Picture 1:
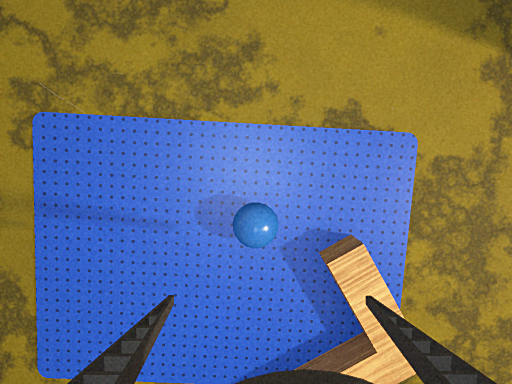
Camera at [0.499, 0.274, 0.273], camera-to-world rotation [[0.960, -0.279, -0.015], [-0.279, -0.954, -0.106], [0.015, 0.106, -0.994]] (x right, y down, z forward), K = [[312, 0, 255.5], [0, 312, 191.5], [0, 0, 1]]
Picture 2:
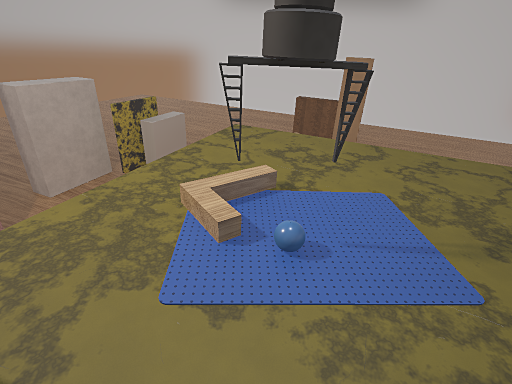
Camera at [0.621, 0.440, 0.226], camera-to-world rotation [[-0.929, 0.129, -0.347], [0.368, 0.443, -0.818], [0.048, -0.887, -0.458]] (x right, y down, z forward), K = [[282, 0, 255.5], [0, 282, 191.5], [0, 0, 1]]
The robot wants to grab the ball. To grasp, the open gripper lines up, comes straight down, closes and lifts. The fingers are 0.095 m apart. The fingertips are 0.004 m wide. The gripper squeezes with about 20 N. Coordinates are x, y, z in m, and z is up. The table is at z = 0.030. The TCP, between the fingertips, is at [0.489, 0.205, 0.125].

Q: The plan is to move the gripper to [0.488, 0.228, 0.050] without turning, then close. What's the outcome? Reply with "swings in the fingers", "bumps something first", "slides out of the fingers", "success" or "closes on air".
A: success

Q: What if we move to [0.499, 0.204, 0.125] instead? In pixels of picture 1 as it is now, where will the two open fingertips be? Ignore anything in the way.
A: [195, 294] and [386, 294]

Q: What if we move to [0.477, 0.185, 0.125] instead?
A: [164, 341] and [353, 341]

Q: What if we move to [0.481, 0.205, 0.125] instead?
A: [158, 303] and [350, 304]

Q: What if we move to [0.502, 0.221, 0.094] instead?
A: [200, 245] and [362, 245]
